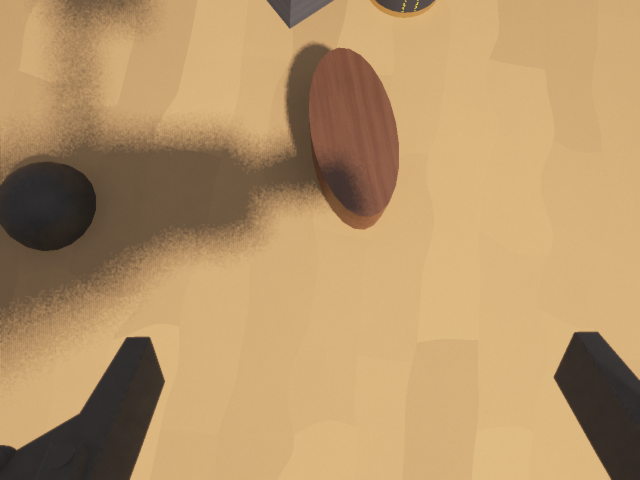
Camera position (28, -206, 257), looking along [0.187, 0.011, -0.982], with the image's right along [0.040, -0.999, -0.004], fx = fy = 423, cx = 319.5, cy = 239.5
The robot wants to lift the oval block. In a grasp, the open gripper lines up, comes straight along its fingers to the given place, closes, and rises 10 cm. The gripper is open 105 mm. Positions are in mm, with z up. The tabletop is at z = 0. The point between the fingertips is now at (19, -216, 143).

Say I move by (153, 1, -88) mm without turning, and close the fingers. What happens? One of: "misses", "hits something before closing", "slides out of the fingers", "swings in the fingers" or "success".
misses

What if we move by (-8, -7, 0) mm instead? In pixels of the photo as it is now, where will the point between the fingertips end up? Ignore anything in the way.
(386, 391)

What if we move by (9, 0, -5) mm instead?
(359, 323)
